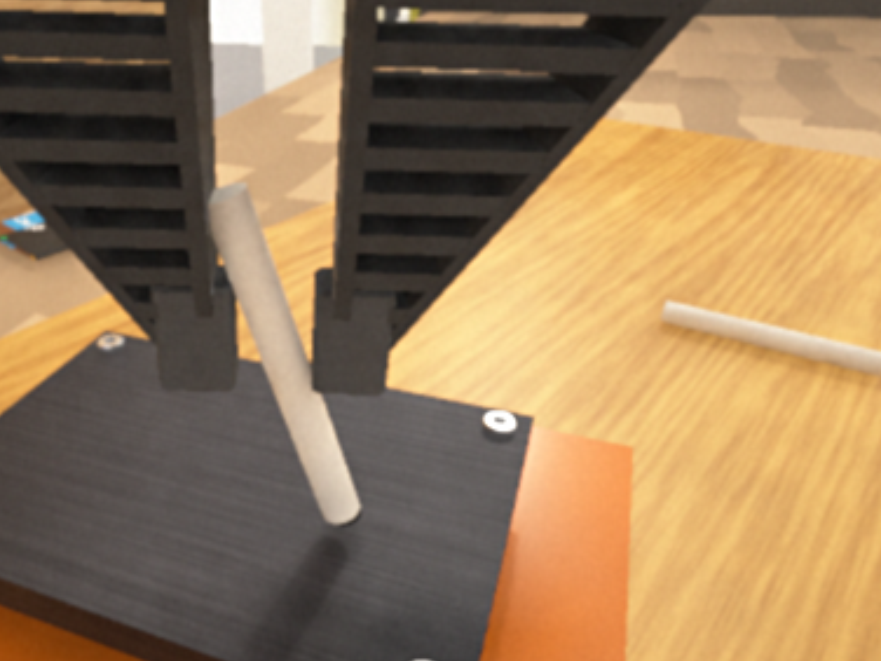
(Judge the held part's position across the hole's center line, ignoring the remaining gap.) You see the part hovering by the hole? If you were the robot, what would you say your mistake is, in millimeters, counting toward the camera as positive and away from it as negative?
+3.2 mm
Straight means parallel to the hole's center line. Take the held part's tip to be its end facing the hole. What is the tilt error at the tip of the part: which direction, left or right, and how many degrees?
Right, 15°
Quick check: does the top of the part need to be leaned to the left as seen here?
No.
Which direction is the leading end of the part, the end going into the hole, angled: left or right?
right
